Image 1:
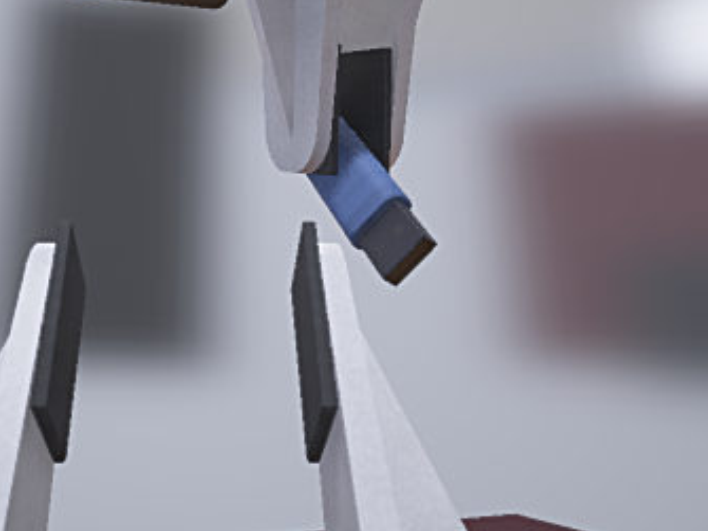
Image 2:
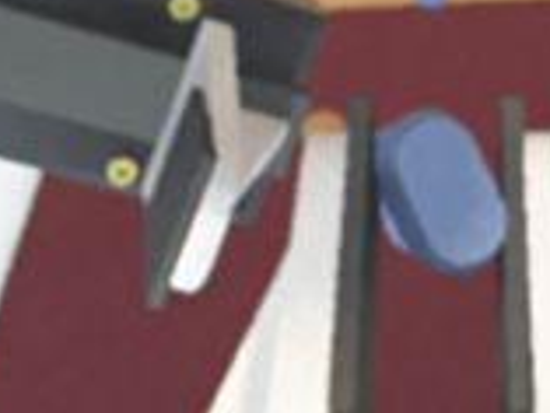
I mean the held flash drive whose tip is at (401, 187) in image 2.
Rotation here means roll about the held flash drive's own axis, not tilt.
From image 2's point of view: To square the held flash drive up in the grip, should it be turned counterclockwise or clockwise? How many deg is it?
clockwise, 26°
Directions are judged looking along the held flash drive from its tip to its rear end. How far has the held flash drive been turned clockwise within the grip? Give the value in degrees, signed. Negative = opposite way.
26
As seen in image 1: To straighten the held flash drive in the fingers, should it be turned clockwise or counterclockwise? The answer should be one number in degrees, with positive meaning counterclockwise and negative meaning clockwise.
26
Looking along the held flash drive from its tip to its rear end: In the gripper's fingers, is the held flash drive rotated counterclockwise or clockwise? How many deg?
clockwise, 26°
